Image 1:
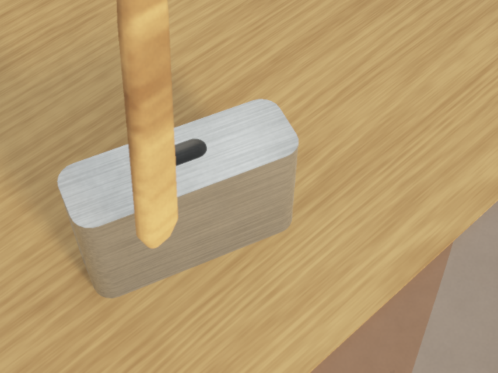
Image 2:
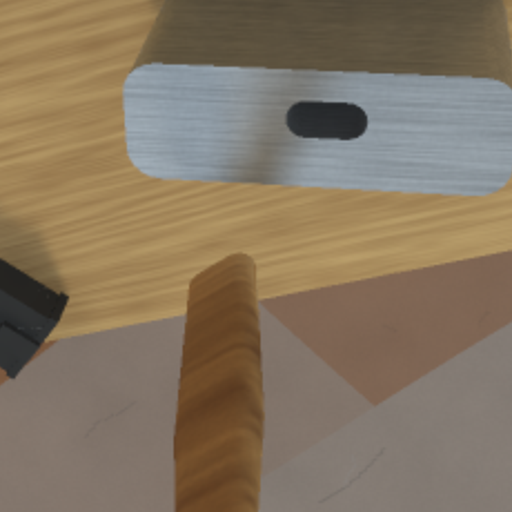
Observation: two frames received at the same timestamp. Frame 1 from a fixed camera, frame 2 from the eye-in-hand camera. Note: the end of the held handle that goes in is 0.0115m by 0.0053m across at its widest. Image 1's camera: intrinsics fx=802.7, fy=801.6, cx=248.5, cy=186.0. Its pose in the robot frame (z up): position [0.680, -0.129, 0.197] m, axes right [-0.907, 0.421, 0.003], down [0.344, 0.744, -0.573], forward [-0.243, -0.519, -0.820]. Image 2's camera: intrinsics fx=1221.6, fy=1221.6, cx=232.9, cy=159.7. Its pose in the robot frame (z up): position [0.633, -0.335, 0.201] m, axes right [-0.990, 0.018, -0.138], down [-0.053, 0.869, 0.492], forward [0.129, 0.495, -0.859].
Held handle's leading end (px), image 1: [158, 238]
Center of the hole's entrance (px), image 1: [183, 152]
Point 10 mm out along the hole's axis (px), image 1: [180, 127]
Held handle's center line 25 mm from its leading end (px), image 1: [152, 147]
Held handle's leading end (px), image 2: [222, 270]
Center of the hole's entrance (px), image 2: [326, 120]
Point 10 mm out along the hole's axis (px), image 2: [321, 152]
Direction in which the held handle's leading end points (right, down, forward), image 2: [0.00, -0.25, 0.97]
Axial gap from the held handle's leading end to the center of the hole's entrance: 6.1 mm
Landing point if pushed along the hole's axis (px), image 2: [228, 249]
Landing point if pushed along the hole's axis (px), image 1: [160, 252]
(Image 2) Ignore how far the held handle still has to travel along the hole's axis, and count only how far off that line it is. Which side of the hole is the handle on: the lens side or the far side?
the far side
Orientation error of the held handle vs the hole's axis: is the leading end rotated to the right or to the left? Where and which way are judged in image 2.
Left
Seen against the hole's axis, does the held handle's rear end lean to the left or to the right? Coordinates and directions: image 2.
Right
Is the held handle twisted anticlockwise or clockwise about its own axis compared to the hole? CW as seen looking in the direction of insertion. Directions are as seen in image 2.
Anticlockwise
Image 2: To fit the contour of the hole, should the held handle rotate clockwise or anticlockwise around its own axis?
Clockwise
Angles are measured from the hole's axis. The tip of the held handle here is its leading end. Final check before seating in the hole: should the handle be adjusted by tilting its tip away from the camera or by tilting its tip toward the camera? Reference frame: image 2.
It should be adjusted by tilting its tip 16° toward the camera.
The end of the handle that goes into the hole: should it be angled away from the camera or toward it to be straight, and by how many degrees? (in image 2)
Toward the camera, 16°
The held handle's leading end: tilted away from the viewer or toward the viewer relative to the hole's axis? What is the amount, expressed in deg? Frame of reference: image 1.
Toward, 17 degrees
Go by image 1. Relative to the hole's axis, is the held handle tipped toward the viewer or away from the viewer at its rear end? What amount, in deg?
Away, 17 degrees
